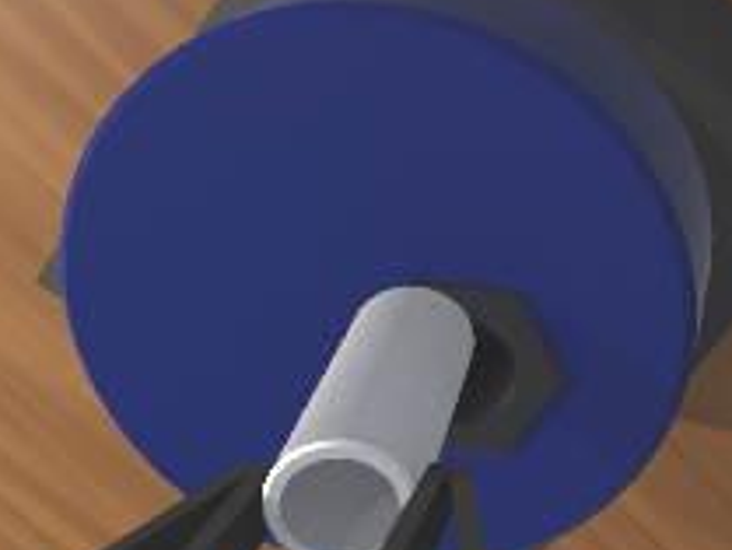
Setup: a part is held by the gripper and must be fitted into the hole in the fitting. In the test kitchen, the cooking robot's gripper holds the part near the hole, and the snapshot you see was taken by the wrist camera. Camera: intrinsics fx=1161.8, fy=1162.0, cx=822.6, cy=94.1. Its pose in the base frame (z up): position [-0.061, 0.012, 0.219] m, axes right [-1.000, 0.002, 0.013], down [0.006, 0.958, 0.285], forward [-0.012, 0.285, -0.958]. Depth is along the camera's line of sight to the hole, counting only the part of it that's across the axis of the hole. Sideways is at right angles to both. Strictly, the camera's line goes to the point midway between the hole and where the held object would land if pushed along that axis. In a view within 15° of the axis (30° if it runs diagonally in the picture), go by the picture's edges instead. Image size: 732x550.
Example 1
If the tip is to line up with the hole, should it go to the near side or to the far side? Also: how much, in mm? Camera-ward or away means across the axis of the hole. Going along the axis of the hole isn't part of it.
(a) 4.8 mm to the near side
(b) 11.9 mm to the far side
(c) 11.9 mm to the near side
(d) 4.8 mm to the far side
b
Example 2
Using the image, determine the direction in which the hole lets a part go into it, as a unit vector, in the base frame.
[0.00, 0.00, -1.00]
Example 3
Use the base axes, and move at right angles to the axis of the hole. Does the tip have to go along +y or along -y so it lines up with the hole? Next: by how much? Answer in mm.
+y, 13.4 mm
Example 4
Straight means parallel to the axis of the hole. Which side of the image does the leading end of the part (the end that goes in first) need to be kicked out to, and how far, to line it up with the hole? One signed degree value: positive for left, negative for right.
-6°
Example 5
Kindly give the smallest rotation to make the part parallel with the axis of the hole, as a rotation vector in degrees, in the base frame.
[1, 6, 0]
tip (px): (413, 340)
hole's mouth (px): (455, 372)
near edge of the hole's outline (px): (483, 325)
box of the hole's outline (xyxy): [394, 317, 516, 425]
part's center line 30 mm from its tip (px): (341, 506)
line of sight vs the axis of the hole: 34 deg
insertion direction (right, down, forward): [-0.01, -0.29, 0.96]
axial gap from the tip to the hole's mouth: 16.2 mm
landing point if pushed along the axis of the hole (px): (454, 277)
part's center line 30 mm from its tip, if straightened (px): (303, 504)
